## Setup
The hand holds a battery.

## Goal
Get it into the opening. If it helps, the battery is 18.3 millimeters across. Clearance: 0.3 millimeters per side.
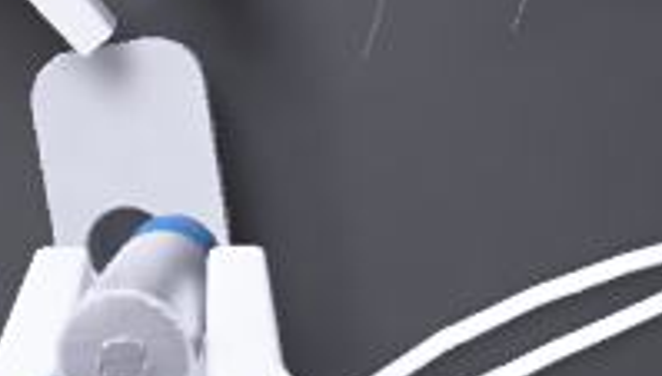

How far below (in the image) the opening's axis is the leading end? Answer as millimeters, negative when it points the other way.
-5.2
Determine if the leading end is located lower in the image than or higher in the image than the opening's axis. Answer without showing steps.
higher
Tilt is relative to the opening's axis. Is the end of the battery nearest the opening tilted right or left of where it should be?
right
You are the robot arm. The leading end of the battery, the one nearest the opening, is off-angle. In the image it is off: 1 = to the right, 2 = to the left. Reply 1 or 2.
1
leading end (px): x=174, y=261
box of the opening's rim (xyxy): [87, 208, 170, 289]
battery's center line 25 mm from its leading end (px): x=159, y=291
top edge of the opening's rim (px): x=128, y=208
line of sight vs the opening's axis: 12°
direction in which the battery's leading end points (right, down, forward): [0.04, -0.14, 0.99]
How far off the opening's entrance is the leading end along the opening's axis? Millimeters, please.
Hard to tell when looking along the axis: probably 29 to 54 mm. A look from the side would help.
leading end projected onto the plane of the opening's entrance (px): x=185, y=226
